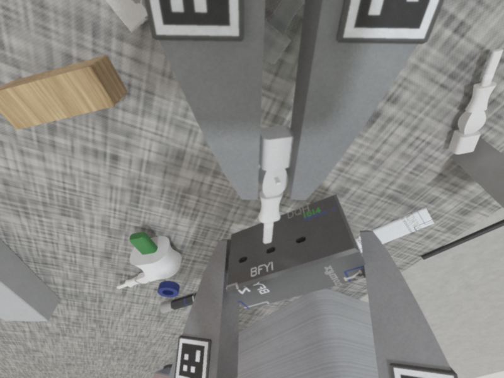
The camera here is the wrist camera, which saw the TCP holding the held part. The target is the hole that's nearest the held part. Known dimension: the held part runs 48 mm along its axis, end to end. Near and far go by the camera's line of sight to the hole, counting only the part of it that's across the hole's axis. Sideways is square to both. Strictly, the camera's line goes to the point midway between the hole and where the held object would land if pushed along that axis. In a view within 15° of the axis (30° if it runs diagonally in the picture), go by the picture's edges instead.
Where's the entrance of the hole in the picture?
(270, 250)

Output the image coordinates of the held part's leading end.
(267, 241)

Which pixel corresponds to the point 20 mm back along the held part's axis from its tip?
(270, 205)

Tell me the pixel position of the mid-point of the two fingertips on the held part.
(272, 186)

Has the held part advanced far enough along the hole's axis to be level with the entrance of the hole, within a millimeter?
No

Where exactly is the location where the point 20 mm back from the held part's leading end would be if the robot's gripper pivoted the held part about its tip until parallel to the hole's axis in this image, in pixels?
(242, 209)

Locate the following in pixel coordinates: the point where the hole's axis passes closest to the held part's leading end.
(263, 240)

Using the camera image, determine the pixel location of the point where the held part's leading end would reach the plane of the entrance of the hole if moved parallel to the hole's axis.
(274, 250)

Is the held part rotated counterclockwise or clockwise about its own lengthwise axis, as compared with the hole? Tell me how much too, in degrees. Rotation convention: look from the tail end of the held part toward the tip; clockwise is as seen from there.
Can't tell exactly from this view: somewhere between 0° and 37° counterclockwise. I'd look again from closer, or from another side.

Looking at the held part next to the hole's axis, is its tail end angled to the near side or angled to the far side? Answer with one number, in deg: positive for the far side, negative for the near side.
-16

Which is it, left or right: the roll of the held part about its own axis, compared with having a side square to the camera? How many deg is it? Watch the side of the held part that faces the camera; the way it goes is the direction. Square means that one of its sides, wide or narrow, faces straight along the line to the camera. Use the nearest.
Hard to tell from this view: probably between 12° right and 49° right. I'd look again from closer, or from another side.

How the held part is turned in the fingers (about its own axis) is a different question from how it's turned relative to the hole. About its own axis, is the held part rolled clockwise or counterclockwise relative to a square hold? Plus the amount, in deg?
Unclear from this view: probably between 1° clockwise and 36° counterclockwise. I'd look again from closer, or from another side.

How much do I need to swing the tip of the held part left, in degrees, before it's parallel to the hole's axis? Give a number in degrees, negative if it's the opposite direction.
-26

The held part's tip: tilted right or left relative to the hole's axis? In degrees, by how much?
26° left
